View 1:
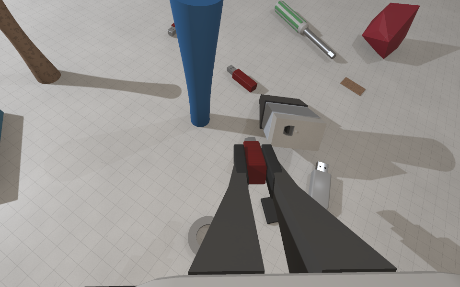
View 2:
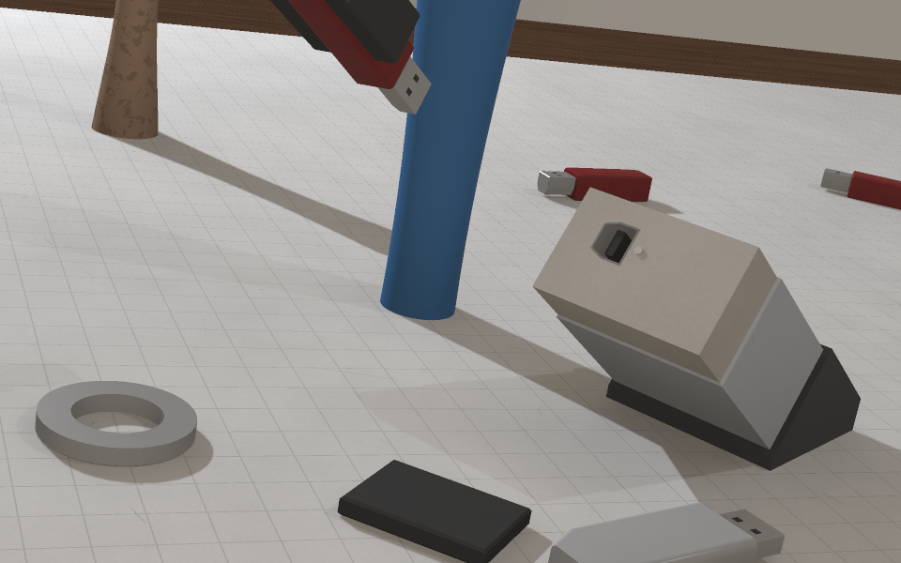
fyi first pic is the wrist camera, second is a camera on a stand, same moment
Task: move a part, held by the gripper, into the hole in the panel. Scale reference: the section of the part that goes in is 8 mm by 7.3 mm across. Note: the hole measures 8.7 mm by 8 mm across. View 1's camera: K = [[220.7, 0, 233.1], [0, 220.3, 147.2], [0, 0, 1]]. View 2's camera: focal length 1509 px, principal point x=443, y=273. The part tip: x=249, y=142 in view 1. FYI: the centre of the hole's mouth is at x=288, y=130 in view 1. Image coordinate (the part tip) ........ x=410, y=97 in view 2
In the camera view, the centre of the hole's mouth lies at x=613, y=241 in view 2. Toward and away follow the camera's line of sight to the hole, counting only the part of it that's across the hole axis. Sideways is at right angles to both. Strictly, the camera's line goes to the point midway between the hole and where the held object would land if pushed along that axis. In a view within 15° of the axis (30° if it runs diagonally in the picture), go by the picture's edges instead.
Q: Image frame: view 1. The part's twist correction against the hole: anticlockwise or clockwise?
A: The twist correction is clockwise.

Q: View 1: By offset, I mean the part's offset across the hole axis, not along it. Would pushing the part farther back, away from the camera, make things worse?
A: No

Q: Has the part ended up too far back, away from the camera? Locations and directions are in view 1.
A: No

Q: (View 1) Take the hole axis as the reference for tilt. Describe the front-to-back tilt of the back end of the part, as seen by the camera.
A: Leaning toward the camera

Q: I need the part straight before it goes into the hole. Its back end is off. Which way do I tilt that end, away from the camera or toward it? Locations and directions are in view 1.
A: Away from the camera.

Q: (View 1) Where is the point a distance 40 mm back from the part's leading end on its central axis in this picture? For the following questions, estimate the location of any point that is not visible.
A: x=255, y=169

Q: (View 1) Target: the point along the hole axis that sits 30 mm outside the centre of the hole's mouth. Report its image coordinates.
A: x=298, y=144

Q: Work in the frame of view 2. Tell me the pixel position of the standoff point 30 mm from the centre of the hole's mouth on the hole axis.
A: x=564, y=176

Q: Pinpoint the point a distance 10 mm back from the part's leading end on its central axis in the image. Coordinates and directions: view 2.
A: x=390, y=71

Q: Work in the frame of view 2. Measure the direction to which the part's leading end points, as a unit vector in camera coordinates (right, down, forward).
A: [0.42, 0.47, 0.78]

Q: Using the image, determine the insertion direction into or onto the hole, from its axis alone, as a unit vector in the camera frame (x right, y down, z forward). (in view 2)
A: [0.43, 0.43, 0.79]

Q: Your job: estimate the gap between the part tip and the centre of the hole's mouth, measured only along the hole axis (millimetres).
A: 40.3 mm

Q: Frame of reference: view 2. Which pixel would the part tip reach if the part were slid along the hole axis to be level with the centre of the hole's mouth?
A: x=486, y=185

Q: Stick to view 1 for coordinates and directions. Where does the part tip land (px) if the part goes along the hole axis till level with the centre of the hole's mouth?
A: x=245, y=123

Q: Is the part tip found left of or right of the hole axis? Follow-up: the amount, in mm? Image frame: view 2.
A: left, 14.9 mm

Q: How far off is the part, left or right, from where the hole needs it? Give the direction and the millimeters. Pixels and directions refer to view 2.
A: 14.9 mm left
